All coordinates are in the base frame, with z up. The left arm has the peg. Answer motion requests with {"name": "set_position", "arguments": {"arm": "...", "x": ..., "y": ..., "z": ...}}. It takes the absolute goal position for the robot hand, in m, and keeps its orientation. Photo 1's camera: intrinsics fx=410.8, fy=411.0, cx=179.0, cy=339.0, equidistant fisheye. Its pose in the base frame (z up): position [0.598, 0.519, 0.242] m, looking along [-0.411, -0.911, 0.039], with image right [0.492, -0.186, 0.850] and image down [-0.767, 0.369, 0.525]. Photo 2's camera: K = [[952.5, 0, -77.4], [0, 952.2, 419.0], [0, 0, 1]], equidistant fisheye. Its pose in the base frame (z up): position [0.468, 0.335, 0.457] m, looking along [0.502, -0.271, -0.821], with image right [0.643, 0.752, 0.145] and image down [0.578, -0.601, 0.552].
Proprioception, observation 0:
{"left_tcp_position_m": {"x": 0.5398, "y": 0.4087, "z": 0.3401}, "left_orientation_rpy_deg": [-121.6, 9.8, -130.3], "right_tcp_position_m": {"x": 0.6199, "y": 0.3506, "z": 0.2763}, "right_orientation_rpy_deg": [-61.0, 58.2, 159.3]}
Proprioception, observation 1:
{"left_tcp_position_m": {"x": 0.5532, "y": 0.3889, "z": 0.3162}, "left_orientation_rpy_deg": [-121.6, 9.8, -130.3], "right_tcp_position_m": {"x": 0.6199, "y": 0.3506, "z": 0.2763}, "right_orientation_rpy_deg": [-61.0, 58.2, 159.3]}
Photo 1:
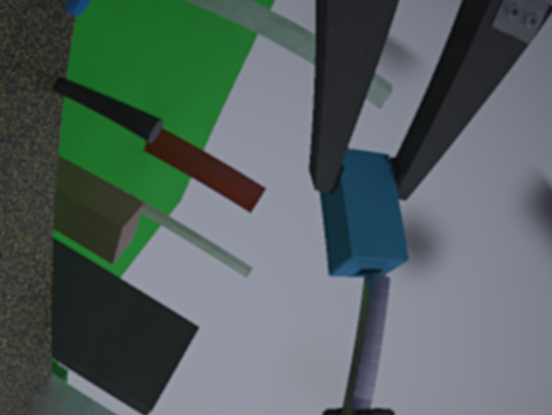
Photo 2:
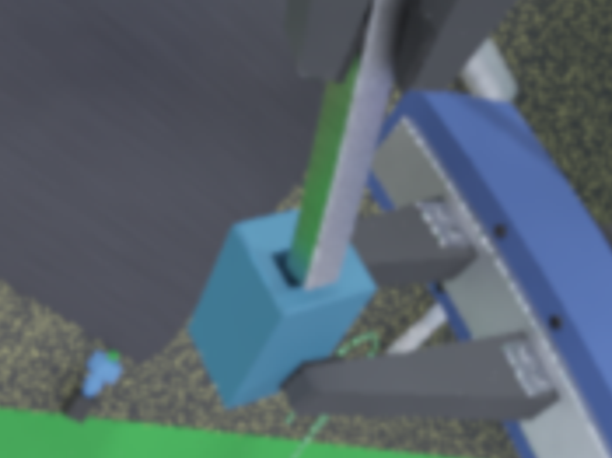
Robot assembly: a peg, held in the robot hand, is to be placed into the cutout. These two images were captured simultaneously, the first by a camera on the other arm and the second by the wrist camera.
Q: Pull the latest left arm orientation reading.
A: [-121.6, 9.8, -130.3]
